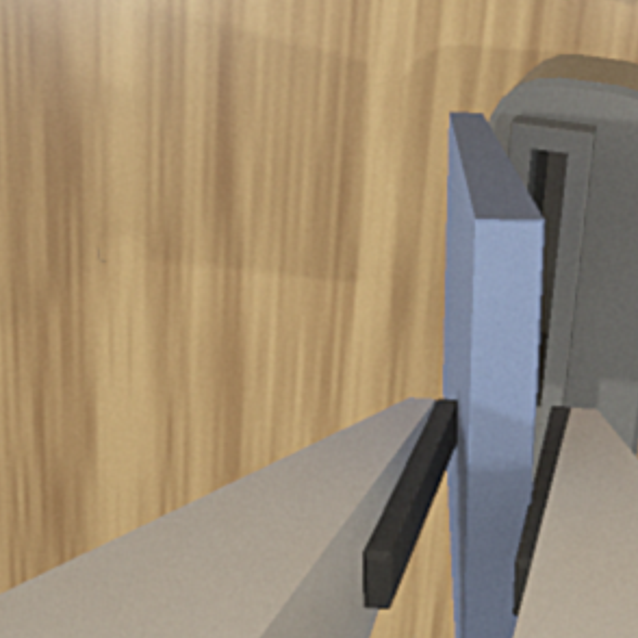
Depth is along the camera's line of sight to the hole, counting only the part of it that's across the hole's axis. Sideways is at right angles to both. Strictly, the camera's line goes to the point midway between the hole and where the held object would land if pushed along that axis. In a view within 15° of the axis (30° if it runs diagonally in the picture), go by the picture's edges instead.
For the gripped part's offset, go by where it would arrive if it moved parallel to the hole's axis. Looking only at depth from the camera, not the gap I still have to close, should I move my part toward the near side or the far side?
Toward the far side.
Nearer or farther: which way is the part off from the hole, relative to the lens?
Nearer
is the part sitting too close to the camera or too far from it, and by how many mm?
too close to the camera, 1.6 mm
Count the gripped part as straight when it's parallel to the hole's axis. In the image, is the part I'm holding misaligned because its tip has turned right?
No
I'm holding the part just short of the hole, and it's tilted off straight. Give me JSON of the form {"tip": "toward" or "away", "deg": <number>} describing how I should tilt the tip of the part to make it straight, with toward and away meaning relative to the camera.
{"tip": "toward", "deg": 9.8}
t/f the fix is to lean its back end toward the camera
false
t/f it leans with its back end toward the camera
true
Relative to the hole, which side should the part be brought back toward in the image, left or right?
Right
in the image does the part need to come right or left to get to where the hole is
right
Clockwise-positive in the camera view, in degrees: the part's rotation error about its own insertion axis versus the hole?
-3.1°
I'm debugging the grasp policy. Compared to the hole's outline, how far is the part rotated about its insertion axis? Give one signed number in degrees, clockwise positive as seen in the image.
-3.1°
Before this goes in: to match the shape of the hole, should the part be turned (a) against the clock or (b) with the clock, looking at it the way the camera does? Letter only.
b
